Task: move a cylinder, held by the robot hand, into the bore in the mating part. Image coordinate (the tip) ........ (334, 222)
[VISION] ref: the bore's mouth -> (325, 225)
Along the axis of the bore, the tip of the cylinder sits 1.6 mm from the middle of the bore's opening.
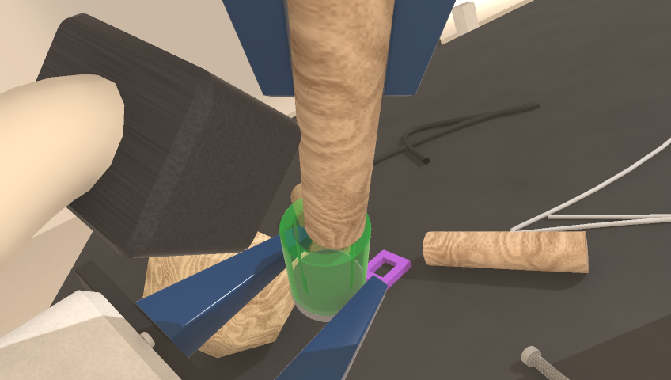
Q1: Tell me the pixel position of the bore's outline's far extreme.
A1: (324, 201)

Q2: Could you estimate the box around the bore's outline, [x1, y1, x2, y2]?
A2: [294, 201, 356, 252]

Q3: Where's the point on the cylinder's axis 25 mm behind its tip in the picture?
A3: (336, 170)

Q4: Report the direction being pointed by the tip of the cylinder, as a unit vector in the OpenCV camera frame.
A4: [-0.02, 0.64, 0.77]

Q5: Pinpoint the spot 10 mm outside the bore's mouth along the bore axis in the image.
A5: (324, 206)

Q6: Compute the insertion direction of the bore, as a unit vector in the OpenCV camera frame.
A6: [0.01, 0.67, 0.75]

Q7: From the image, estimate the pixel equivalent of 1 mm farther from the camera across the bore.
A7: 2.4

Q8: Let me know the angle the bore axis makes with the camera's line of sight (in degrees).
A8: 37

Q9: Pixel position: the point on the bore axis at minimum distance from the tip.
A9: (325, 222)

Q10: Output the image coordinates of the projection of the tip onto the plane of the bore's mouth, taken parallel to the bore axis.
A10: (334, 225)

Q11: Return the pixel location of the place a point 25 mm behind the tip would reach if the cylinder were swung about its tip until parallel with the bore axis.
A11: (333, 168)

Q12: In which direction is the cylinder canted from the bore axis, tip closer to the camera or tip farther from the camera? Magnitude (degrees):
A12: 2° farther

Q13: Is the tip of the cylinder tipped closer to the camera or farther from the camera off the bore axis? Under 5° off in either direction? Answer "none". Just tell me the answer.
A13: none
